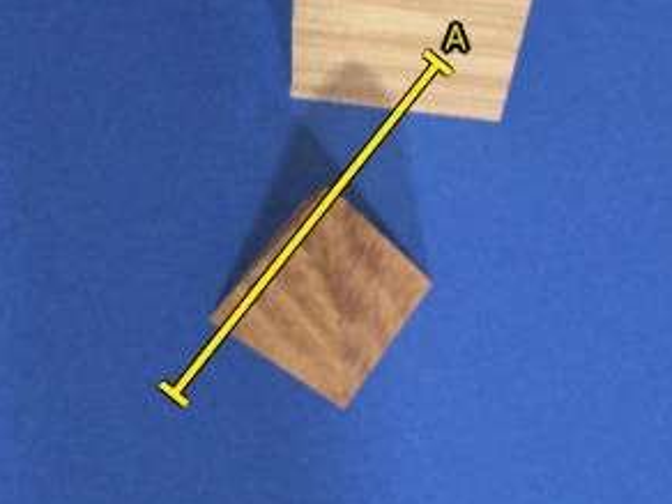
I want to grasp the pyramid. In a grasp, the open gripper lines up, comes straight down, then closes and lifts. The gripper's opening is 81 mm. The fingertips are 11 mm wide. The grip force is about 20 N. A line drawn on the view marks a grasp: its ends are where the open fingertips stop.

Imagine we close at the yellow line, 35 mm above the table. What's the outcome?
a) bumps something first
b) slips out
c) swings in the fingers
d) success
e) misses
d
